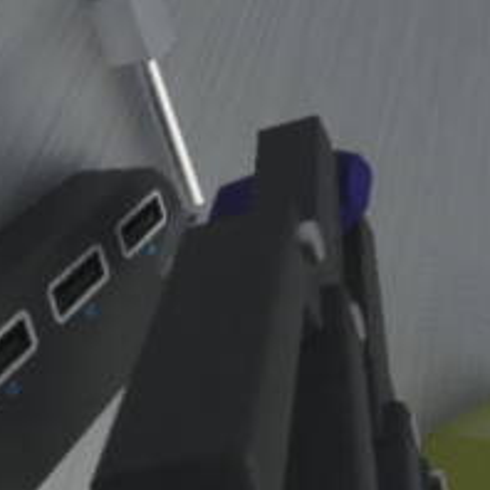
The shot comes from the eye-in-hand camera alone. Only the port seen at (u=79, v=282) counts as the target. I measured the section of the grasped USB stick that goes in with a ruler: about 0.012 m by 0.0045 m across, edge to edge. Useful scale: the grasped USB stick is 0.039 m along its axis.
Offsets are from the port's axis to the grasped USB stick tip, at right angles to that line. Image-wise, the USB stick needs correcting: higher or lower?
Lower
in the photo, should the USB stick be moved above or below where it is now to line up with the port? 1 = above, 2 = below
2
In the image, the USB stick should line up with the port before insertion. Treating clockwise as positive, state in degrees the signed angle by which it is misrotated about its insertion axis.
-22°
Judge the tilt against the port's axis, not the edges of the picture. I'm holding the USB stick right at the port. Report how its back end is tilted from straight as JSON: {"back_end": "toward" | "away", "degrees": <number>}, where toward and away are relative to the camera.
{"back_end": "toward", "degrees": 8}
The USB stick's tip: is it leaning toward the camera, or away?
away
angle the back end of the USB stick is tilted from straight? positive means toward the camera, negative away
+8°
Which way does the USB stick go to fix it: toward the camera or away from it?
Toward the camera, 16.0 mm.
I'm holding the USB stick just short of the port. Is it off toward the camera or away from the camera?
It's off away from the camera.
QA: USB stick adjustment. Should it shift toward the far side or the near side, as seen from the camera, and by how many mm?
Near side, 16.0 mm
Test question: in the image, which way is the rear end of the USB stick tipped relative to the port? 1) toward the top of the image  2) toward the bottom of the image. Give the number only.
1
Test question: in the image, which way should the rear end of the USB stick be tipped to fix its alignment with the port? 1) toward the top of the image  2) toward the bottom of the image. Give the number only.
2
